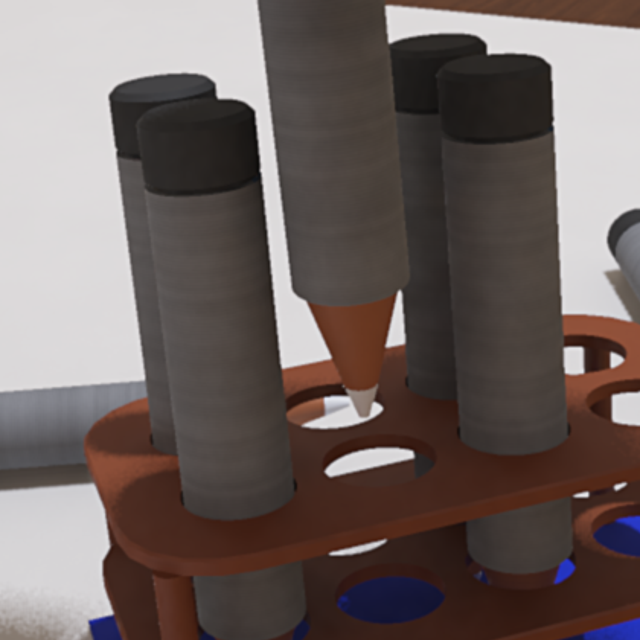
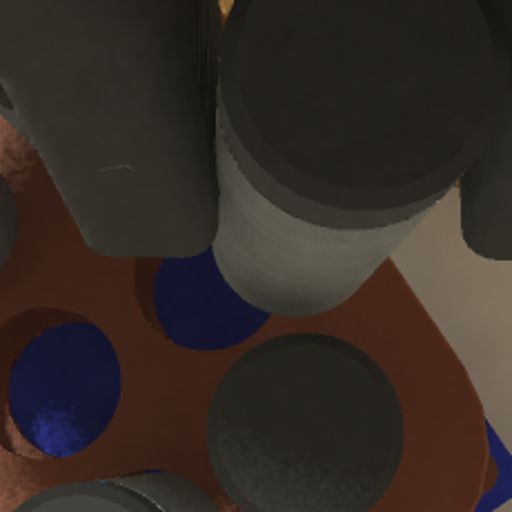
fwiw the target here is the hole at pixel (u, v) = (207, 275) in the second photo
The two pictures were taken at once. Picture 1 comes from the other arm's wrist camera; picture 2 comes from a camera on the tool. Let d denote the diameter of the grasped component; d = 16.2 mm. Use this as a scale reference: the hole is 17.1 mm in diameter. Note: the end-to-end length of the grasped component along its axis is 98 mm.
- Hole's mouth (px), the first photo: (379, 459)
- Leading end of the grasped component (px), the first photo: (364, 415)
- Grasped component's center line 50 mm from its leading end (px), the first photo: (328, 74)
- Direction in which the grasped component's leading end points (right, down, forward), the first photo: [0.12, 0.93, 0.35]
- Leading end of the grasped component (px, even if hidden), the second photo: (285, 256)
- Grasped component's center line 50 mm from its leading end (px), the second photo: (313, 189)
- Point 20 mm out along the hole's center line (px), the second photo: (193, 256)
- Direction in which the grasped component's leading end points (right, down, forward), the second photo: [-0.05, 0.19, 0.98]
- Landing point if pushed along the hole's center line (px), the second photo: (288, 267)
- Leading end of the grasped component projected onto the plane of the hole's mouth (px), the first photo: (370, 489)
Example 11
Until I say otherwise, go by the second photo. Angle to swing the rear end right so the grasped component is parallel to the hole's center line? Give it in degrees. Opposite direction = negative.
-4
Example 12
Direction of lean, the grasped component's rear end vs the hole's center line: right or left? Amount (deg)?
Right, 4°
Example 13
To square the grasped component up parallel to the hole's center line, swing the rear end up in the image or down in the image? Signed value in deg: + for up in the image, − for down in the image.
0
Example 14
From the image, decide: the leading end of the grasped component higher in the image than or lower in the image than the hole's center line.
Higher
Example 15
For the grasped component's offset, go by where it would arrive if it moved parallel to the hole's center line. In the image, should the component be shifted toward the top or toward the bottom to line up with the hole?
Toward the bottom
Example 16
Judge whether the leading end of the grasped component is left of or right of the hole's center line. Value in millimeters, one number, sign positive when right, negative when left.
9
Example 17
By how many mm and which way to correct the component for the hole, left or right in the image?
9 mm left
